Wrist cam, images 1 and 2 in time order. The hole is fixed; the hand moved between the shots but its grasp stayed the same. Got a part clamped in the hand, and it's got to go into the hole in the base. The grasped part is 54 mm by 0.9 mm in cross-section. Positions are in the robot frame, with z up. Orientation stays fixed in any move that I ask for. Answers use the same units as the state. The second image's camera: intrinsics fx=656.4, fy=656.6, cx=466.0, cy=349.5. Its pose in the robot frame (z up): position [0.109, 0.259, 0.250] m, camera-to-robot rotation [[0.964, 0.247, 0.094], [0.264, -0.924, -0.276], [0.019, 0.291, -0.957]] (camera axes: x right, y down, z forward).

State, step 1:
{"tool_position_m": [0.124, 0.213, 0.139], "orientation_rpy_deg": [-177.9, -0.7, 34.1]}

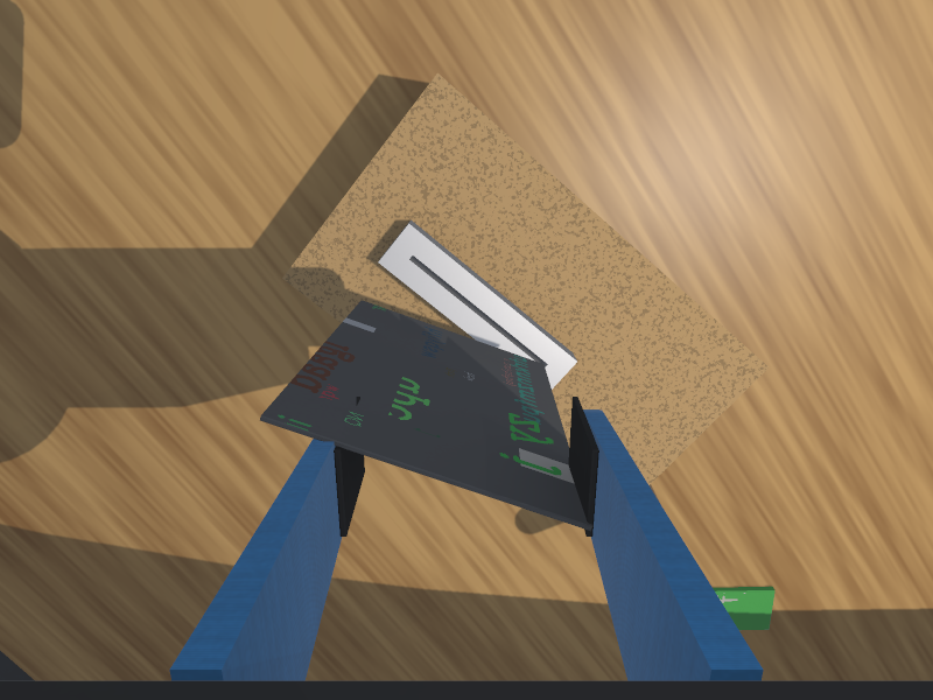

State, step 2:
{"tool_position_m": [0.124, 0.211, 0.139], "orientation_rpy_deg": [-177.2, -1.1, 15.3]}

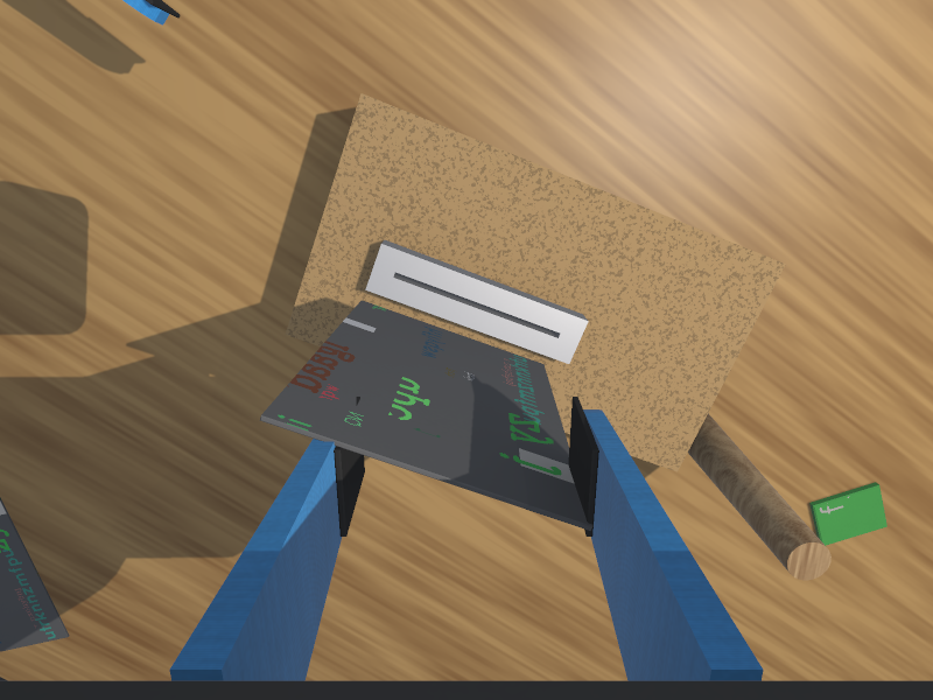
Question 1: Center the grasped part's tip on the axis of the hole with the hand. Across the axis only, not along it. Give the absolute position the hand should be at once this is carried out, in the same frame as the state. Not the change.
[0.131, 0.216, 0.139]
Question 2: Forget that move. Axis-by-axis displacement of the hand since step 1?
[0.000, -0.002, 0.000]
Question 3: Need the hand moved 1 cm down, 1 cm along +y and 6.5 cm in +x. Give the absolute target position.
[0.189, 0.221, 0.129]
